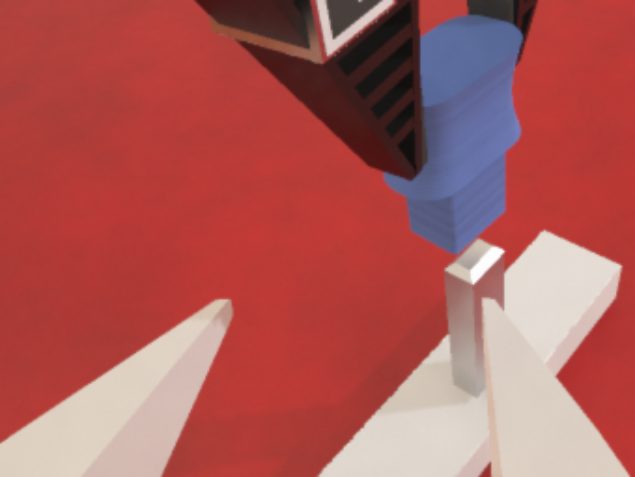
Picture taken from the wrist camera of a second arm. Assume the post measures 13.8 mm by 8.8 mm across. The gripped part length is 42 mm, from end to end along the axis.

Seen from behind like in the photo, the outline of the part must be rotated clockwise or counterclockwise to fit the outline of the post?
counterclockwise
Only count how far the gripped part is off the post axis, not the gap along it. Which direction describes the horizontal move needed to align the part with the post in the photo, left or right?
Right
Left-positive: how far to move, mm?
-3.5 mm
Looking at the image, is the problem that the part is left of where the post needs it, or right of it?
It's left of it.
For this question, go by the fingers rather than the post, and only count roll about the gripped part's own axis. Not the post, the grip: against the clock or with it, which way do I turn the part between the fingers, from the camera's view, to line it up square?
against
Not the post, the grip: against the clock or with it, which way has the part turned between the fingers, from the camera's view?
with
